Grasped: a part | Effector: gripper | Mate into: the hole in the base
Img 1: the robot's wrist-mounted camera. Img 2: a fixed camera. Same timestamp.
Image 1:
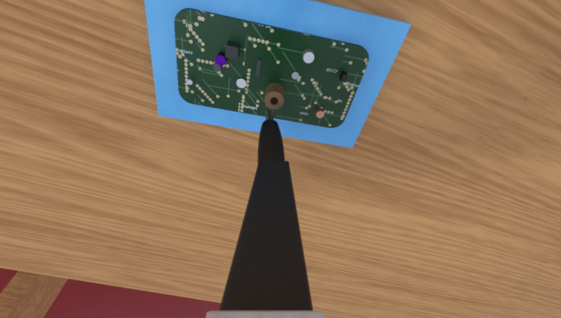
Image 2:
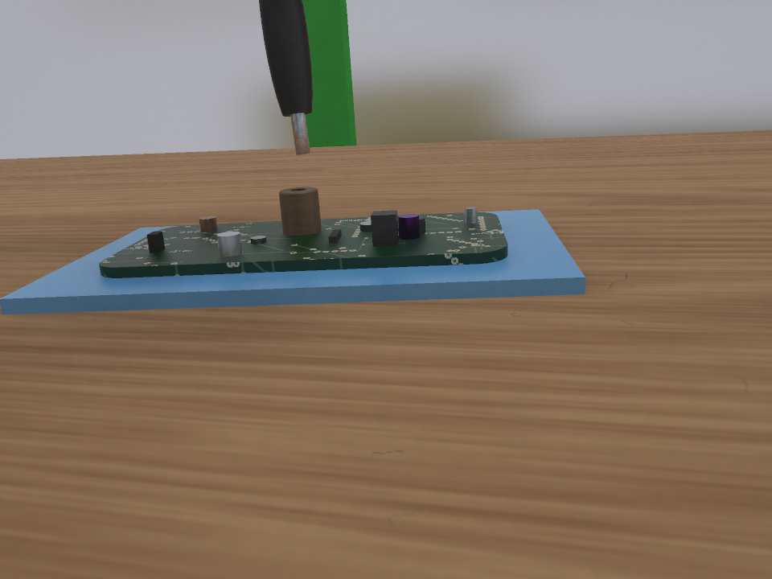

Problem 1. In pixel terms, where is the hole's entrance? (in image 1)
[274, 101]

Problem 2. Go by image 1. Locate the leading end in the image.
[269, 111]

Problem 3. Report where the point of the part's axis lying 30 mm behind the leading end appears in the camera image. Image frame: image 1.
[270, 149]

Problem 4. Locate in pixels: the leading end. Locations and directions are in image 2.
[303, 154]

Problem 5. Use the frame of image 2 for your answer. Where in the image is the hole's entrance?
[298, 189]

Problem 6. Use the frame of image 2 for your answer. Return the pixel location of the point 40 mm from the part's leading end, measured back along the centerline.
[283, 17]

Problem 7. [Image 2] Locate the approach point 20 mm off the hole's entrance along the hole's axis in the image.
[291, 122]

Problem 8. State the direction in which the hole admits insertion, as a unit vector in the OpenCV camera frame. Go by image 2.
[0.06, 0.96, 0.28]

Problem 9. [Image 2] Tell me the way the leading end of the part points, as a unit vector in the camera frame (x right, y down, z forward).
[0.13, 0.98, 0.14]

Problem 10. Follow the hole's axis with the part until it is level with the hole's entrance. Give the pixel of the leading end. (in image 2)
[306, 188]

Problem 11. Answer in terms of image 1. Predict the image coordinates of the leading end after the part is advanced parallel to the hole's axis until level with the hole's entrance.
[270, 103]

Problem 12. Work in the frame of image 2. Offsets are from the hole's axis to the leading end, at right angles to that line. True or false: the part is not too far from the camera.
False

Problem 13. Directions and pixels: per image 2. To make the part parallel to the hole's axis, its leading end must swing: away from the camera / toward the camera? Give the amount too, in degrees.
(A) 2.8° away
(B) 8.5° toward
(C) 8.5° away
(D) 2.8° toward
C

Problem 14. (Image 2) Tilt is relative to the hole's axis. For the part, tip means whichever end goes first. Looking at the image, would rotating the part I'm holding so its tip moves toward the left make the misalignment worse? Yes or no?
No

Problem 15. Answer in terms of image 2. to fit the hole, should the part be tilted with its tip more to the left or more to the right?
left
